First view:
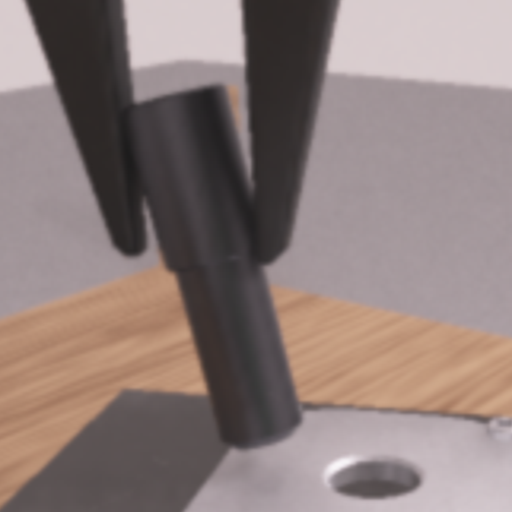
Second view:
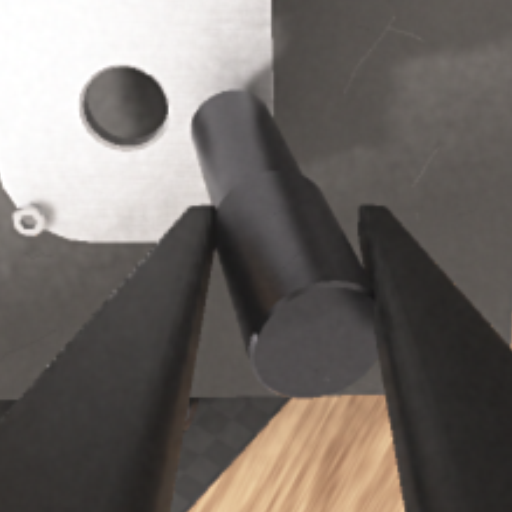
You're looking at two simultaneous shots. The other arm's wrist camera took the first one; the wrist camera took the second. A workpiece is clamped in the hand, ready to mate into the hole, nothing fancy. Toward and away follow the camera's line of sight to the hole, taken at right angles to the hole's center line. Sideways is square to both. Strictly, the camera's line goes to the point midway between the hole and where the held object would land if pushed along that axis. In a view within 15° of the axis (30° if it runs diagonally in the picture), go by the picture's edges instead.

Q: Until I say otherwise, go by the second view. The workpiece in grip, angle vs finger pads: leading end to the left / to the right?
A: left
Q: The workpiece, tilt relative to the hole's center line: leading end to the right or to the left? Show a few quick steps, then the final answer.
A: Leading end at (229, 123)
50 mm back along its center line: (304, 303)
If it were straight, that would be at (202, 274)
The difference has a component of 108.3 px to the right
At about 7.98 px/mm, that's 108.3 / 7.98 = 13.6 mm
Its tail end leans asin(13.6 / 50) = 16° that way, so its leading end points to the left
Answer: left
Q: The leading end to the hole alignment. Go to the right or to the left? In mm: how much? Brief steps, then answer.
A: Leading end at (229, 123), hole at (125, 108)
Gap along the axis ≈ 4.7 mm
Pushed straight in, it lands at (231, 113)
Its miss has a component of 102.0 px to the right
Scale that way ≈ 5.46 px/mm
Offset = 102.0 / 5.46 = 18.7 mm
Answer: left, 18.7 mm
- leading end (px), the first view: (264, 438)
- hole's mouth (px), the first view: (374, 476)
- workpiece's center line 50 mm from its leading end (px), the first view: (186, 144)
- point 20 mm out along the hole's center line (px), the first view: (374, 365)
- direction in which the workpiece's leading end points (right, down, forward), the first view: [0.24, 0.92, 0.31]
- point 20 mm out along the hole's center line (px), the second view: (102, 152)
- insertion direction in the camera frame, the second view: [0.00, -0.28, 0.96]
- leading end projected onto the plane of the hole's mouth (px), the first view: (265, 463)
